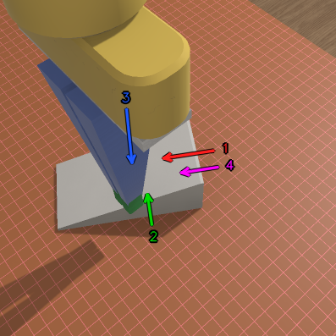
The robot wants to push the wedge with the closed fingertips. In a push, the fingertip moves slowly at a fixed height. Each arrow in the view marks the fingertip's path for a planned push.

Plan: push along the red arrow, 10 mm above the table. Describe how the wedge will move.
It slides, and turns counterclockwise by about 20° (seen from above).
